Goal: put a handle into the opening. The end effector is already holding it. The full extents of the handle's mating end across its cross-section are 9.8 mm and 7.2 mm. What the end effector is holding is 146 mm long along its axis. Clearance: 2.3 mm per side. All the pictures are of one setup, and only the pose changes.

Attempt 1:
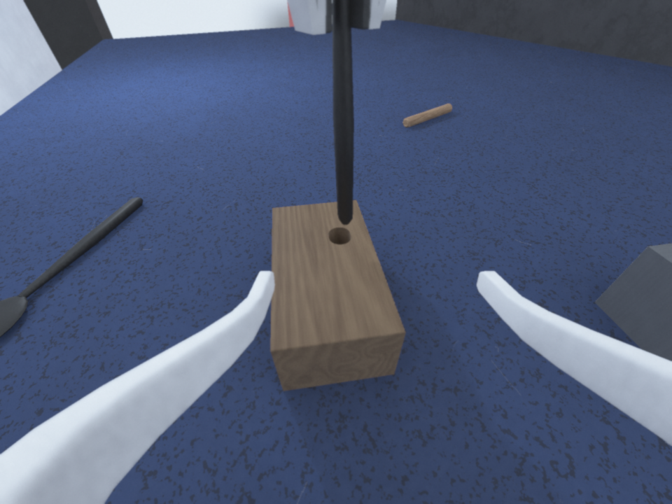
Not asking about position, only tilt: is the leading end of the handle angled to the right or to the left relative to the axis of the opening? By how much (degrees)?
right, 1.4°
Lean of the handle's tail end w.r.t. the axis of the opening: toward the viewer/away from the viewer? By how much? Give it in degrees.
toward, 10.2°
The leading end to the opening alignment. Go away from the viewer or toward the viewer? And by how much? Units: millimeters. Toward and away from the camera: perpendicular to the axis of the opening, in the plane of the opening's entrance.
away, 2.3 mm
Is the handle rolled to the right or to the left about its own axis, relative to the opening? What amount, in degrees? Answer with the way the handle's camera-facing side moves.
right, 0.4°
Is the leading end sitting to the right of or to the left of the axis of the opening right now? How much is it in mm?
right, 2.8 mm
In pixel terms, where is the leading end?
[345, 220]
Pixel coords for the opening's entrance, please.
[339, 235]
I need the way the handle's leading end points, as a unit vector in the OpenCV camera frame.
[0.05, 0.60, 0.80]
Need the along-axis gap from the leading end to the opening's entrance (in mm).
11.6 mm

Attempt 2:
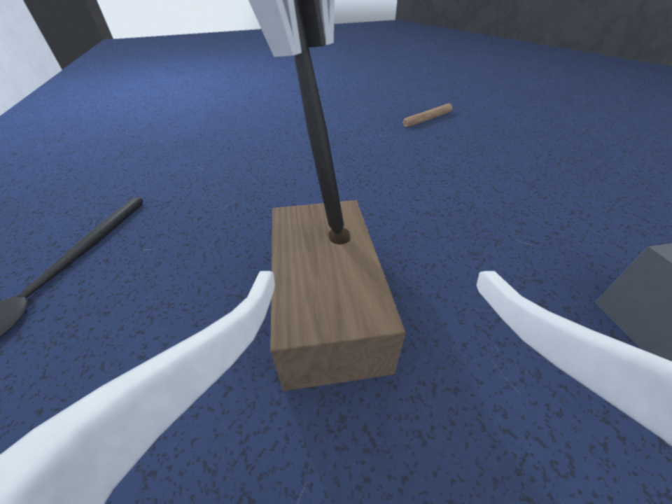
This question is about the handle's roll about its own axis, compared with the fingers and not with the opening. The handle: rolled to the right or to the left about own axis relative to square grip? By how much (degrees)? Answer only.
left, 16.5°
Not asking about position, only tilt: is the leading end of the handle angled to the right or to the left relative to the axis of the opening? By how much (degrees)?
right, 8.9°
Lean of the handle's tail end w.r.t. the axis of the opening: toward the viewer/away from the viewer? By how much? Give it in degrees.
away, 2.7°
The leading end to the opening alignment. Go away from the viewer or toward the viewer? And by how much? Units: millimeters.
toward, 0.6 mm
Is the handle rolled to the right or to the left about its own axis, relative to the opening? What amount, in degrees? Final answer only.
right, 19.8°
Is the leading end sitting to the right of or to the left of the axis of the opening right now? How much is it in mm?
left, 1.2 mm
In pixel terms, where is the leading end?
[337, 230]
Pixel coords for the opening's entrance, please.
[339, 235]
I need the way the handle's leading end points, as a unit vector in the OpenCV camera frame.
[0.17, 0.76, 0.63]
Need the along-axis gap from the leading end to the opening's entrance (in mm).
3.0 mm

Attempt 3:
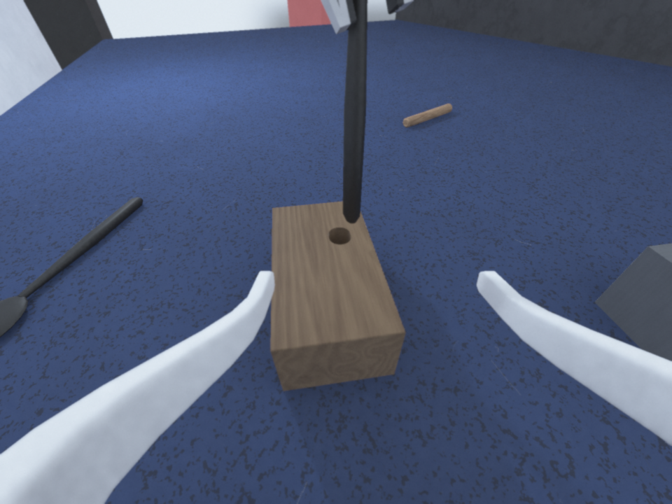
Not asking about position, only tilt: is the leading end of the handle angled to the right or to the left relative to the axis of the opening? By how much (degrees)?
left, 0.2°
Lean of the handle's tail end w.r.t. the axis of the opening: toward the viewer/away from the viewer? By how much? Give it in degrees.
away, 2.6°
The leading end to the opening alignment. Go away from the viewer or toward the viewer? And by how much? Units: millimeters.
toward, 1.0 mm
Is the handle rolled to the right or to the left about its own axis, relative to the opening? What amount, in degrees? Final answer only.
right, 29.8°
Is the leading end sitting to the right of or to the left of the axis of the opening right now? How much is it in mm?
right, 5.9 mm
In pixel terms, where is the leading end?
[351, 220]
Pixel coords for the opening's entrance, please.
[339, 235]
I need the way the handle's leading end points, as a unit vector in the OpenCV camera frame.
[0.01, 0.76, 0.65]
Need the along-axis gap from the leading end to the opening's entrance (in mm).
9.2 mm

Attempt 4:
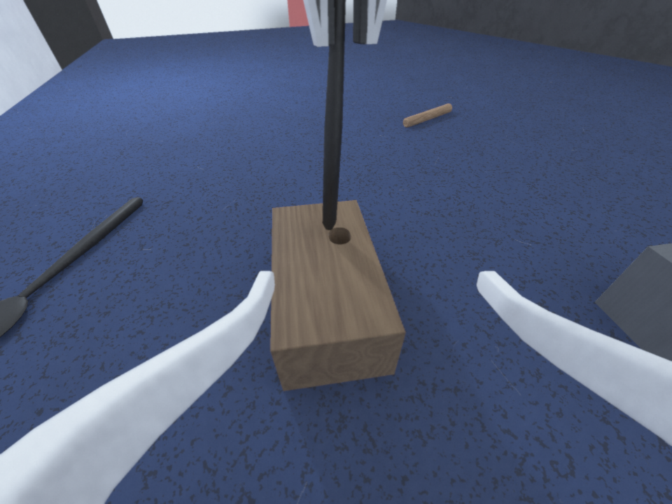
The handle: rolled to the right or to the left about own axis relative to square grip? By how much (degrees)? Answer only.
left, 18.2°
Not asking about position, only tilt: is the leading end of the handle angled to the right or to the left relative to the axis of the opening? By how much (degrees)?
left, 3.4°
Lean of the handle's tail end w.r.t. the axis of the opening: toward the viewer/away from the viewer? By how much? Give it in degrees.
toward, 1.0°
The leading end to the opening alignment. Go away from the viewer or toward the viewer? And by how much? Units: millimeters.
toward, 2.4 mm
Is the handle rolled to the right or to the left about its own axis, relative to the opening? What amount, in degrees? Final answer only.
left, 16.7°
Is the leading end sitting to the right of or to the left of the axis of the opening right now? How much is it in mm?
left, 5.5 mm
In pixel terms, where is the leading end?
[329, 226]
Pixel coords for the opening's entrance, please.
[339, 235]
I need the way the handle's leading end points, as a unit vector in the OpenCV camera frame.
[-0.04, 0.72, 0.69]
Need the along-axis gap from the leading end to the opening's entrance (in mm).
4.2 mm

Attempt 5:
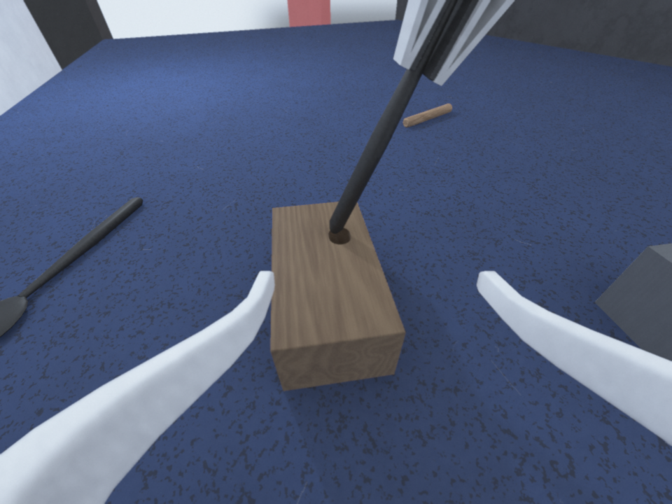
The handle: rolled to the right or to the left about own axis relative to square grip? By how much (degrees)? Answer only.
right, 10.0°
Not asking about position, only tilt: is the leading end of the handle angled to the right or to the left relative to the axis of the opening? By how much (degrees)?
left, 23.2°
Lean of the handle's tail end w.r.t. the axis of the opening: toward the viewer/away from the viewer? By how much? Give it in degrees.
away, 1.6°
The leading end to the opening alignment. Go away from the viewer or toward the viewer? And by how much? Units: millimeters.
toward, 3.4 mm
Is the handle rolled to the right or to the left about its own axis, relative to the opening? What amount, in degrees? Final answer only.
right, 5.6°
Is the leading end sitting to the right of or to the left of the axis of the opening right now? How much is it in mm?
left, 3.4 mm
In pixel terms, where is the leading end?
[333, 230]
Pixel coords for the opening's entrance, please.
[339, 235]
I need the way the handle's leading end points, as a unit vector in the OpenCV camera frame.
[-0.38, 0.70, 0.61]
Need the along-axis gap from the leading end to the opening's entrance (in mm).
1.0 mm

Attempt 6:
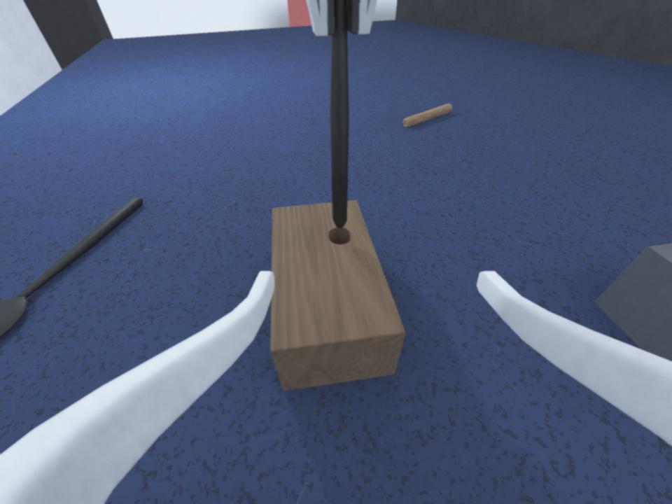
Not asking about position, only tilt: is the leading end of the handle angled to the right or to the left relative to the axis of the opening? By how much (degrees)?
0.0°
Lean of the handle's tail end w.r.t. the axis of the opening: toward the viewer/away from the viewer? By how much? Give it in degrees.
0.0°
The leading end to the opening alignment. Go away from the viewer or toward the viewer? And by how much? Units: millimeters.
0.0 mm
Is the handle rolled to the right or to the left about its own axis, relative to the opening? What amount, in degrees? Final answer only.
0.0°
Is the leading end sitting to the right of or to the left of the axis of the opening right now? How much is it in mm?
0.0 mm
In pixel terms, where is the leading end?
[339, 224]
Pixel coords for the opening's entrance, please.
[339, 235]
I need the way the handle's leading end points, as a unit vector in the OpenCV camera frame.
[0.02, 0.73, 0.68]
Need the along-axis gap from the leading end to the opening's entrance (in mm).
7.4 mm

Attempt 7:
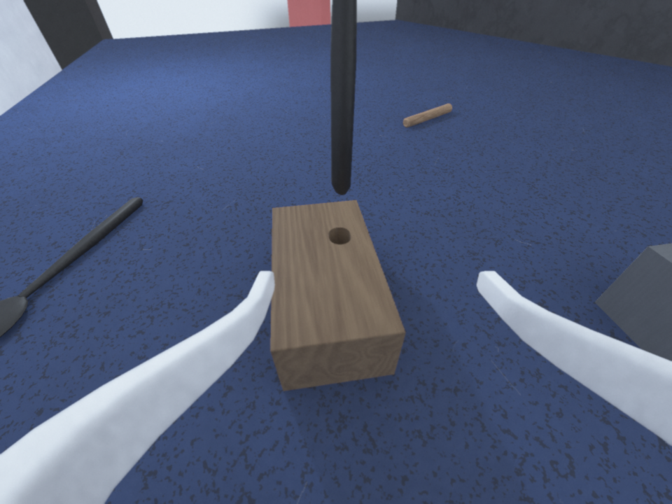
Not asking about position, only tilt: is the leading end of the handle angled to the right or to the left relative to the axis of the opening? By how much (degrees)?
left, 0.9°
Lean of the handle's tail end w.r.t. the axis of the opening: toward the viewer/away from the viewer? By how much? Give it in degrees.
toward, 1.9°
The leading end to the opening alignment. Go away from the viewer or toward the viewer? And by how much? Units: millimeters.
away, 2.3 mm
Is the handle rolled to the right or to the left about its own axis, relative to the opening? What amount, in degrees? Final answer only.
right, 30.4°
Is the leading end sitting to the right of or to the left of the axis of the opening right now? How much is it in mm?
right, 0.6 mm
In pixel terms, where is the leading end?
[340, 191]
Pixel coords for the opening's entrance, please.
[339, 235]
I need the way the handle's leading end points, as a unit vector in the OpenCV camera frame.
[0.01, 0.71, 0.70]
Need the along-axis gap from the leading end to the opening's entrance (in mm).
28.4 mm

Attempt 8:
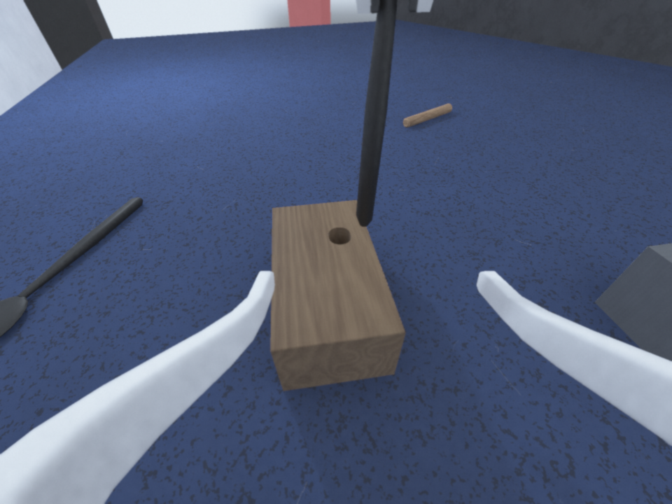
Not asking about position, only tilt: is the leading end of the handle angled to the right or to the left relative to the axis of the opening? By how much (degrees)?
left, 1.9°
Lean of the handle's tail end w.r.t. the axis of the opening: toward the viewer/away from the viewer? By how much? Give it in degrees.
toward, 1.1°
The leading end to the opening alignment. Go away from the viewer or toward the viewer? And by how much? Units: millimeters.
away, 5.6 mm
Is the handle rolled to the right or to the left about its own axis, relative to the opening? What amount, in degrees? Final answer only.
right, 4.2°
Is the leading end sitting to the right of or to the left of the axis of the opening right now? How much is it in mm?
right, 11.9 mm
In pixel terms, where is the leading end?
[363, 223]
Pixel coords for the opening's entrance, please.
[339, 235]
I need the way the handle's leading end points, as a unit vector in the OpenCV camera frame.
[-0.01, 0.72, 0.70]
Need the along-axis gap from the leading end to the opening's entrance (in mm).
13.1 mm
